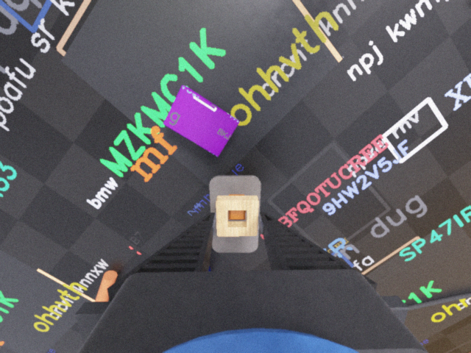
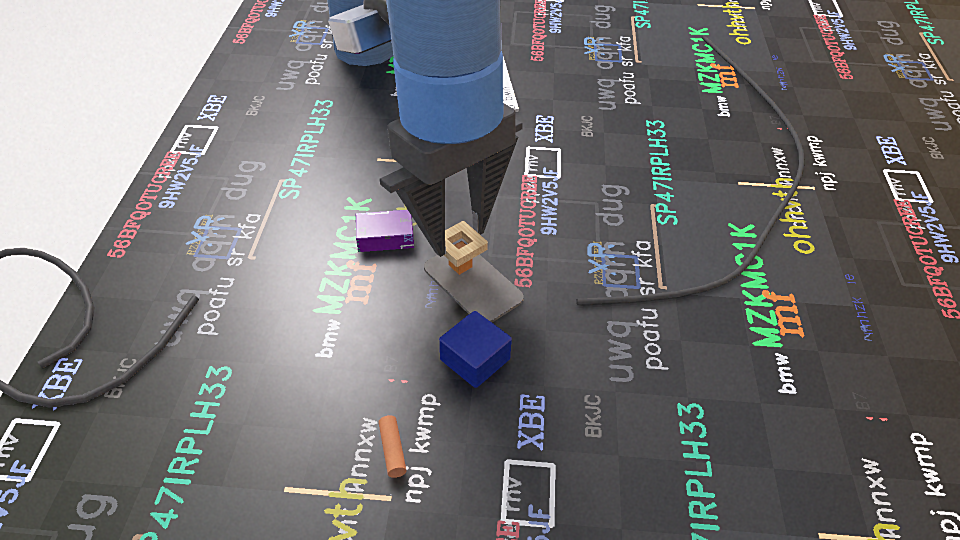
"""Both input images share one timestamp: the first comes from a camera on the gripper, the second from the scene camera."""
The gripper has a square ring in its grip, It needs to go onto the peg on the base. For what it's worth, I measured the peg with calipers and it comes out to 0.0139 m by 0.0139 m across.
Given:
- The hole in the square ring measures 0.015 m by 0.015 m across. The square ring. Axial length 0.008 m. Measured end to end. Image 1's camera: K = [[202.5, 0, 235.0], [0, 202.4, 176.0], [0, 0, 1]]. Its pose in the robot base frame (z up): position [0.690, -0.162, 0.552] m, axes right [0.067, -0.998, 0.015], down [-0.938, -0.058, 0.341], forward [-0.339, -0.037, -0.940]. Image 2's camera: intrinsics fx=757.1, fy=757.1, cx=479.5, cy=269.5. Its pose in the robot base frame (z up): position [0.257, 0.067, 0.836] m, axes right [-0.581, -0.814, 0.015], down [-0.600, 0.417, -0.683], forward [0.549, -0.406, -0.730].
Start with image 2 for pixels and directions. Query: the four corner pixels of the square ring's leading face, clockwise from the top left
(432, 245), (463, 227), (488, 249), (456, 267)
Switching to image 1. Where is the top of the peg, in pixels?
(237, 213)
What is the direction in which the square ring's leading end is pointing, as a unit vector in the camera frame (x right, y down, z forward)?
[-0.01, -0.34, 0.94]
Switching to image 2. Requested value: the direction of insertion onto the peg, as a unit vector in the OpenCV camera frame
[-0.01, 0.68, 0.73]
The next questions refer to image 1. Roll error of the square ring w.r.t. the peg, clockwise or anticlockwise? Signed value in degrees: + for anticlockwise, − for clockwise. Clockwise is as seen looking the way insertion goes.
0
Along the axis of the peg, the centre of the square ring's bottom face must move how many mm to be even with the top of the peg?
0 mm
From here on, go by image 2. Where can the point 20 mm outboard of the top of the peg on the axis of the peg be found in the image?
(460, 229)
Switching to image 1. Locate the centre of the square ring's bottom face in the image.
(237, 213)
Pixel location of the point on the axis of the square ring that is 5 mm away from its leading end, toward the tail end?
(237, 216)
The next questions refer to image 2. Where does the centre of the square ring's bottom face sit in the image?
(460, 247)
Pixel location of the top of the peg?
(460, 247)
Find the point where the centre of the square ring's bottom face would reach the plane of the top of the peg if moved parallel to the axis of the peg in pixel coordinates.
(460, 247)
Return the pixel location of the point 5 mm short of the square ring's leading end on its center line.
(460, 242)
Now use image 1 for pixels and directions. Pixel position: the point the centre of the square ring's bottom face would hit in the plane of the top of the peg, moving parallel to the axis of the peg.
(237, 213)
